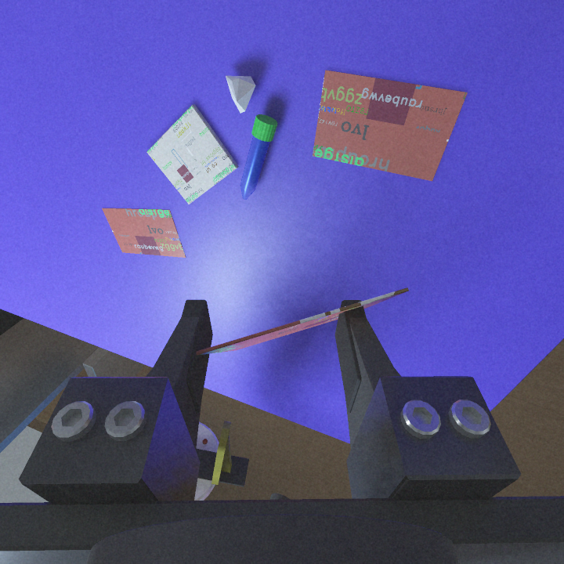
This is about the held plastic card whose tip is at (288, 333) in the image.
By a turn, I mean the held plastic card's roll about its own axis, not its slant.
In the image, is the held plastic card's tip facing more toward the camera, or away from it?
Away

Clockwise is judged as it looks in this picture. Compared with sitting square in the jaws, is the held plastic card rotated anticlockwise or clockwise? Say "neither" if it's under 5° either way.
Anticlockwise
